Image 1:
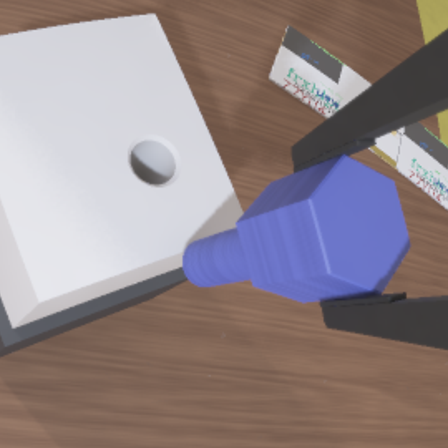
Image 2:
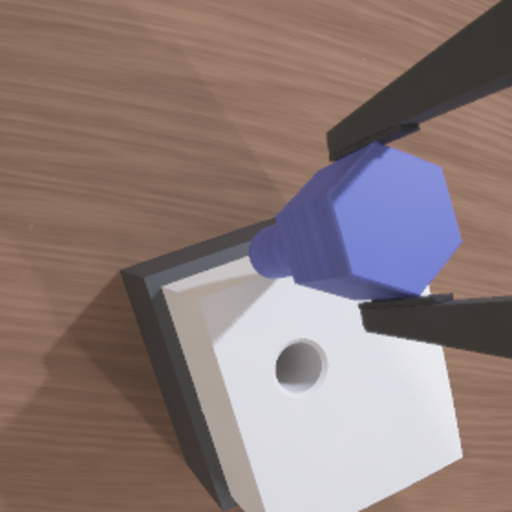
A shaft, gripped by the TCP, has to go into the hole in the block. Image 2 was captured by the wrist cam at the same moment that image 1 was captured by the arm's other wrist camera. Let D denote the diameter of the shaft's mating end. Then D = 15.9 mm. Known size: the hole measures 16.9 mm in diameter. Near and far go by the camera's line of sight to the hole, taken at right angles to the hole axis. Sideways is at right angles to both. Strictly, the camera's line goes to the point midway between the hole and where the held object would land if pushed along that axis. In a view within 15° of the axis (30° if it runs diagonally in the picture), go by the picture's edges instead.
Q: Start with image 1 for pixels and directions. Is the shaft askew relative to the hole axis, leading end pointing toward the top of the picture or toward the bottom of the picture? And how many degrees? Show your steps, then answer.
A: Leading end at (203, 263)
50 mm back along its center line: (298, 239)
If it were straight, that would be at (291, 216)
The difference has a component of 22.7 px toward the bottom of the picture
At about 3.88 px/mm, that's 22.7 / 3.88 = 5.9 mm
Its rear end leans asin(5.9 / 50) = 7° that way, so its leading end points toward the top of the picture
Final answer: 7° up

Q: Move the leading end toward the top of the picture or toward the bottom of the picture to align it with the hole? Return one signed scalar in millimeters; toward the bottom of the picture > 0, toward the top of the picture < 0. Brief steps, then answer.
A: Leading end at (203, 263), hole at (154, 160)
Gap along the axis ≈ 4.5 mm
Pushed straight in, it lands at (197, 266)
Its miss has a component of 110.5 px toward the bottom of the picture
Scale that way ≈ 2.98 px/mm
Offset = 110.5 / 2.98 = 37.1 mm
Final answer: -37.1
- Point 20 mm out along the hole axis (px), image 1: (179, 135)
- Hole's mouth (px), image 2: (300, 368)
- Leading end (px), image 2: (273, 253)
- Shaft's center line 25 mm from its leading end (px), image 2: (305, 244)
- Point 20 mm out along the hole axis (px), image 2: (328, 381)
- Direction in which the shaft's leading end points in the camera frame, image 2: [-0.24, -0.01, 0.97]
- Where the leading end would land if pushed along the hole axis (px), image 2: (267, 252)
